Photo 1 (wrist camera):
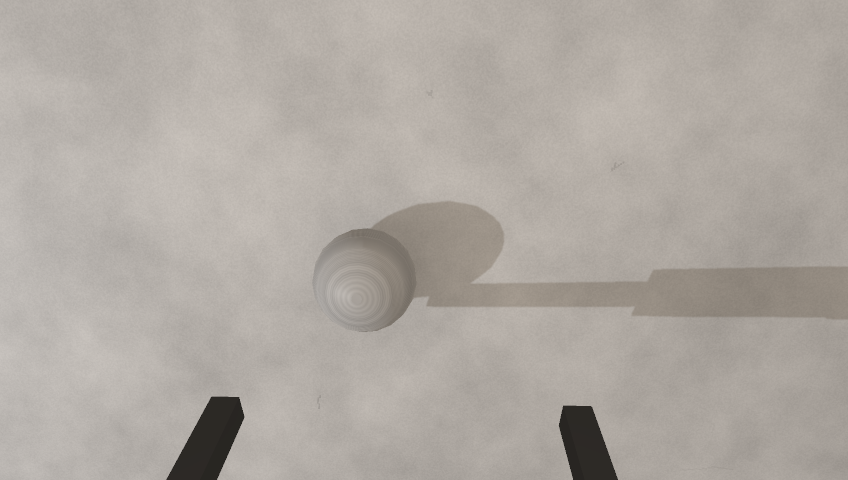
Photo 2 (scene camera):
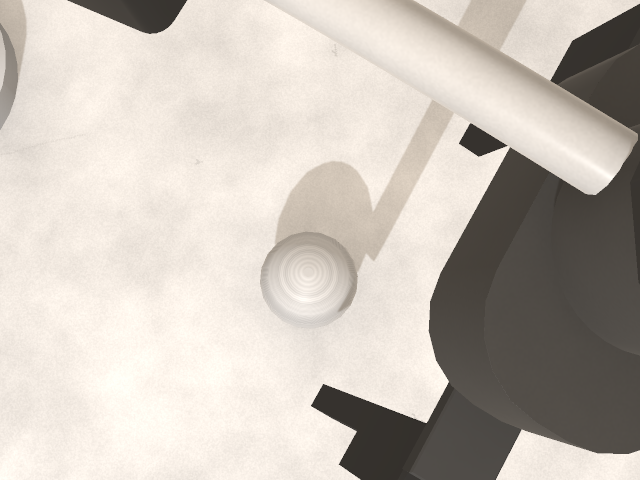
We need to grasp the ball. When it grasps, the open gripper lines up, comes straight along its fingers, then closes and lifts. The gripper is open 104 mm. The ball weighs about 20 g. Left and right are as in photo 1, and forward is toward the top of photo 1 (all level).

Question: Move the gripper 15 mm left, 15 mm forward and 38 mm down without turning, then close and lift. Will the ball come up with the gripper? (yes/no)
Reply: no
